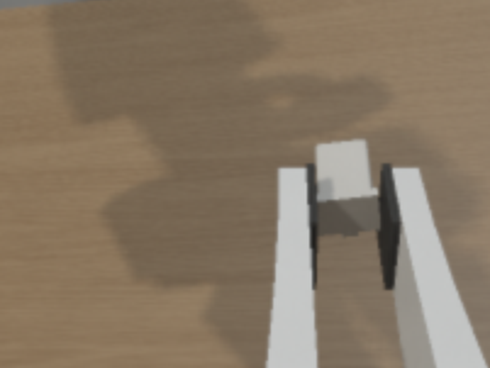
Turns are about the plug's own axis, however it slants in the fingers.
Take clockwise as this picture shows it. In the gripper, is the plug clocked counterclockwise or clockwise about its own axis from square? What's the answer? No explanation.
counterclockwise
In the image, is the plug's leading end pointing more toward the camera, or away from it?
away
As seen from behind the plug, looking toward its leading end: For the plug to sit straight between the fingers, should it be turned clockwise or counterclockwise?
clockwise
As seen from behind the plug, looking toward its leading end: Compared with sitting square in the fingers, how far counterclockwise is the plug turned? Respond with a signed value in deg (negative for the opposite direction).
9
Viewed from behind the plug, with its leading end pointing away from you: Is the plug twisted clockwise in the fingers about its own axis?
no
